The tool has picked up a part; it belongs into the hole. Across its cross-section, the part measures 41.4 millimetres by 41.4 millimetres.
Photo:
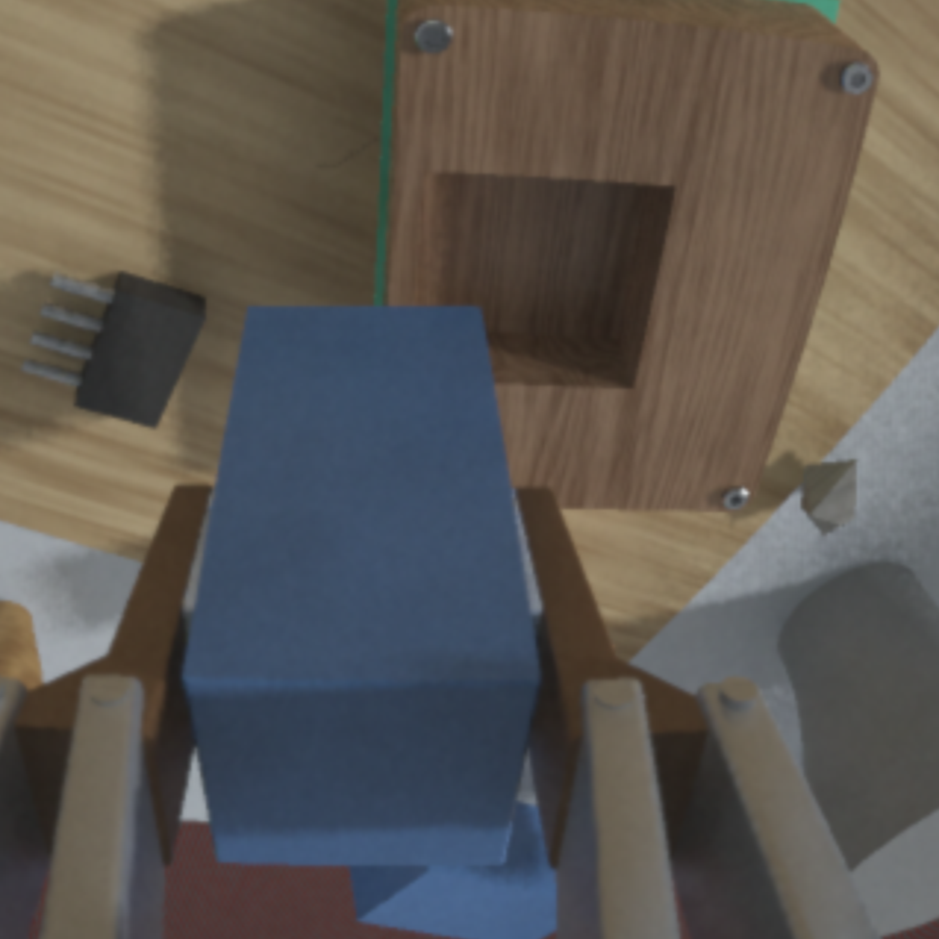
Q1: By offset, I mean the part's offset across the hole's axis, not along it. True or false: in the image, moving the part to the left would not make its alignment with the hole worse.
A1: False
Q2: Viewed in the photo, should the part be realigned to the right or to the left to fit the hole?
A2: Right
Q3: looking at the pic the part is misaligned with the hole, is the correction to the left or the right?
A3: to the right
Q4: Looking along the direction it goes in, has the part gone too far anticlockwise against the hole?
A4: Yes
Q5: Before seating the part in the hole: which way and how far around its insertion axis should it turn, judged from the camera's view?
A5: clockwise 2°
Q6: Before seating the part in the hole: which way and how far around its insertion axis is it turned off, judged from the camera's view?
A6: counterclockwise 2°
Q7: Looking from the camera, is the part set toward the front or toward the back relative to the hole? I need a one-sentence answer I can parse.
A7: It is set toward the back.
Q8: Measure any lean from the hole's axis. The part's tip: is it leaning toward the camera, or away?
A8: away
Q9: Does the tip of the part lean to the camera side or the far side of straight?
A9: It leans to the far side, by 3°.
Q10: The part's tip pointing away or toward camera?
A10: away
